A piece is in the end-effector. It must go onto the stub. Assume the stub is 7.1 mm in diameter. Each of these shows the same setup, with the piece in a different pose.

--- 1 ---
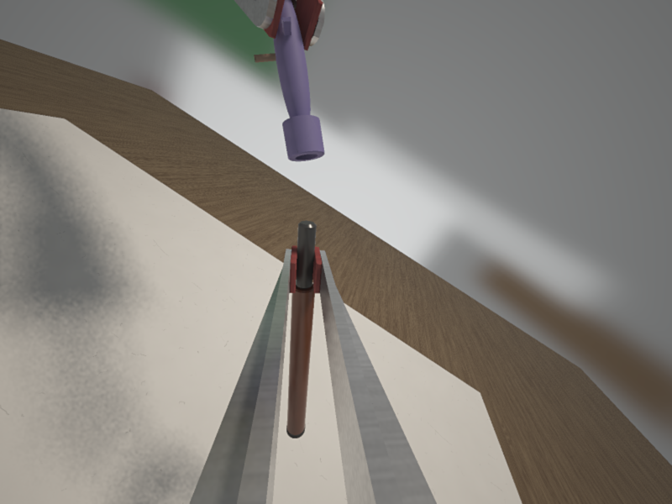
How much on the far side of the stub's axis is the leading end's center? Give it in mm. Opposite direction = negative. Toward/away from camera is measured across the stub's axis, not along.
-5.4
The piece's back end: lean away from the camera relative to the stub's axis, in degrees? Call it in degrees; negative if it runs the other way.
16
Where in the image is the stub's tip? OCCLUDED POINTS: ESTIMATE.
(307, 222)
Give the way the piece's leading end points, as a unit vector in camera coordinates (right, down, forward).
[0.15, 0.98, 0.14]

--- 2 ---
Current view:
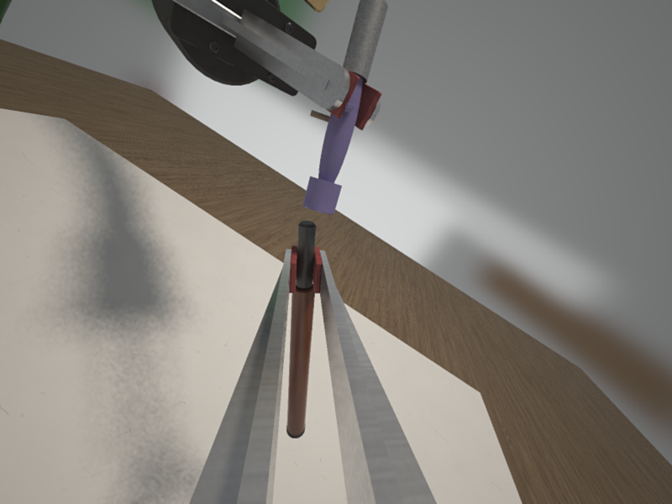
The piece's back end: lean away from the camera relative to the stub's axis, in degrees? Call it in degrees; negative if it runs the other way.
7
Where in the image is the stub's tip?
(307, 222)
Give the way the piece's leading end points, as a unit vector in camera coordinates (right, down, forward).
[-0.28, 0.93, 0.25]

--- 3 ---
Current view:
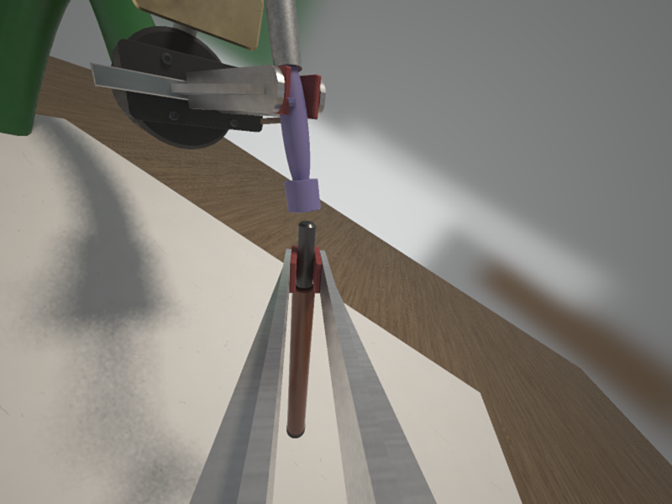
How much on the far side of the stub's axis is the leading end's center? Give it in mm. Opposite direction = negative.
0.0
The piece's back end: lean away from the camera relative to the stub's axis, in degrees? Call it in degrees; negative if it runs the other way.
6
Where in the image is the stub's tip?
(307, 222)
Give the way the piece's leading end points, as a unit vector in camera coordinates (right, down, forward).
[0.08, 0.95, 0.31]

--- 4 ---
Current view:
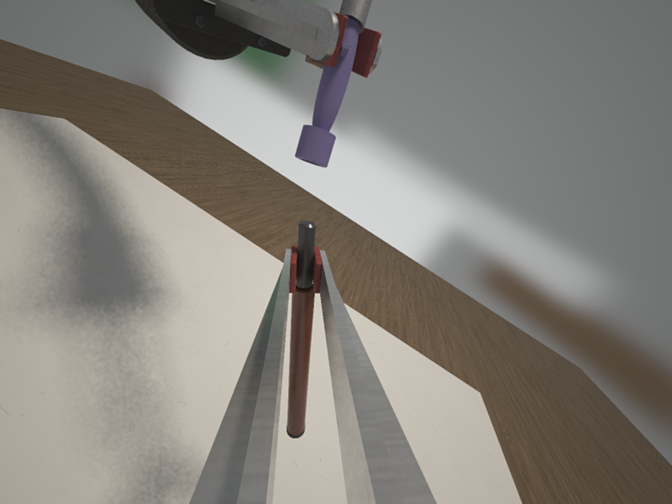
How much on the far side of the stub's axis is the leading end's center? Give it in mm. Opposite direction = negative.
3.1
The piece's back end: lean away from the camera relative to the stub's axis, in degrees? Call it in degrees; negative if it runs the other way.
10
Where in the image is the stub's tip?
(307, 222)
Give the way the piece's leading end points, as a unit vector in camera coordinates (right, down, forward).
[-0.31, 0.93, 0.19]

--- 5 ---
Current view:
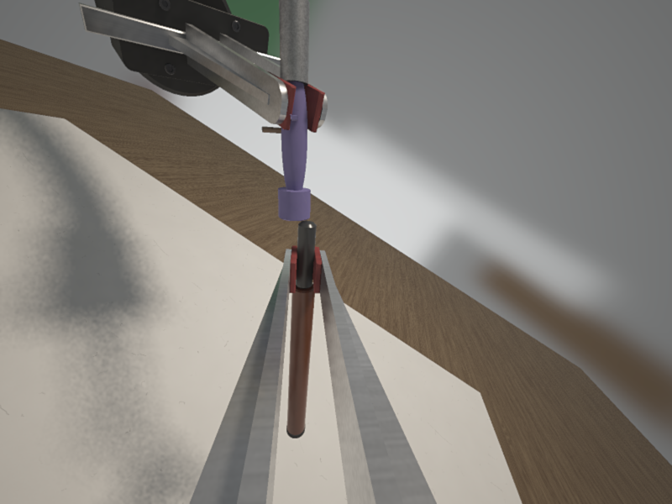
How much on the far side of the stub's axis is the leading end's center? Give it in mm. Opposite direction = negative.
4.3
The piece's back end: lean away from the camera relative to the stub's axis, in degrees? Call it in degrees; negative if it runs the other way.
1
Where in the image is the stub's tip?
(307, 222)
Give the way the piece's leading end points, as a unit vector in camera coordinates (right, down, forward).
[-0.06, 0.93, 0.37]

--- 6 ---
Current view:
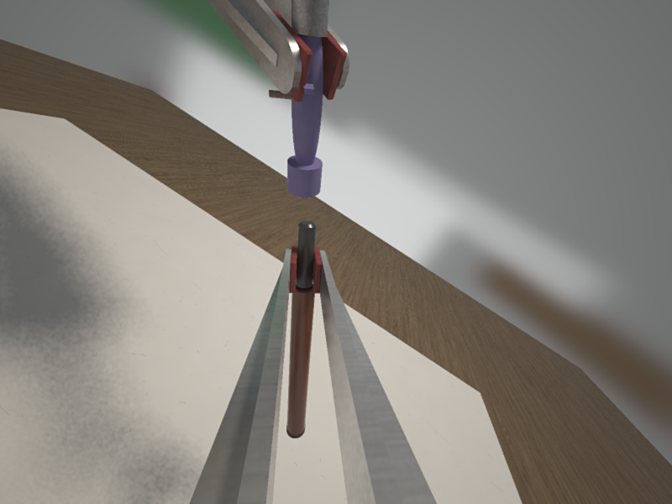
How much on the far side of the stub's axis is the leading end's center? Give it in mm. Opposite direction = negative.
2.9
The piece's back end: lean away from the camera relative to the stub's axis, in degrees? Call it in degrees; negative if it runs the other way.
-20
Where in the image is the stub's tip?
(307, 222)
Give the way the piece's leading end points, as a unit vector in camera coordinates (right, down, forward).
[-0.11, 0.73, 0.68]

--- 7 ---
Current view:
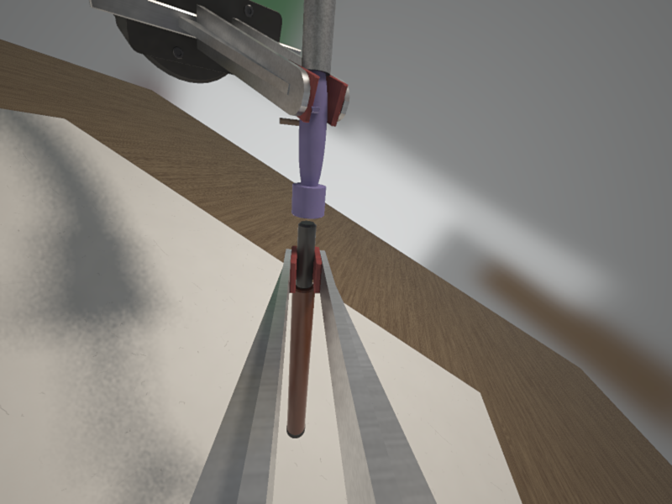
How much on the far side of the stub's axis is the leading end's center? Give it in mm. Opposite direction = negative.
0.0
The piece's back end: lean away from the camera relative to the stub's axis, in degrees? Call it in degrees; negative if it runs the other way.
0
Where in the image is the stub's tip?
(307, 222)
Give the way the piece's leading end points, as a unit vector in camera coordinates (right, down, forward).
[-0.10, 0.92, 0.39]

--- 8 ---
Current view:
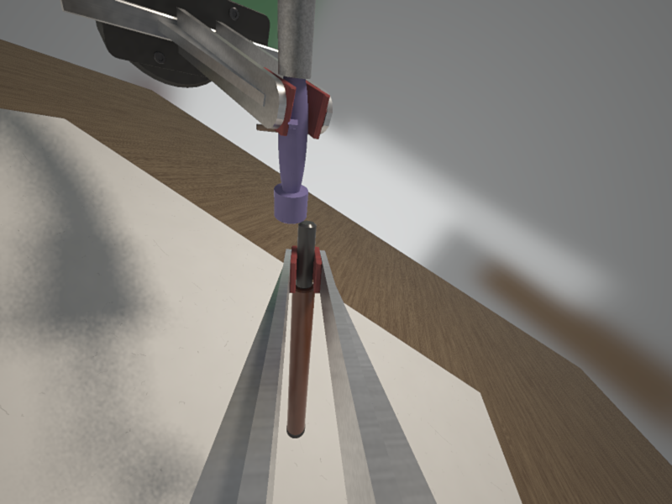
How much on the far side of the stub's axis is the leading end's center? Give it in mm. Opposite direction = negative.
2.3
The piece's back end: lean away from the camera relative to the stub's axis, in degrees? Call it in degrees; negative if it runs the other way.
-16
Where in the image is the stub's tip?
(307, 222)
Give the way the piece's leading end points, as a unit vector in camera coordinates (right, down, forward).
[-0.13, 0.78, 0.62]
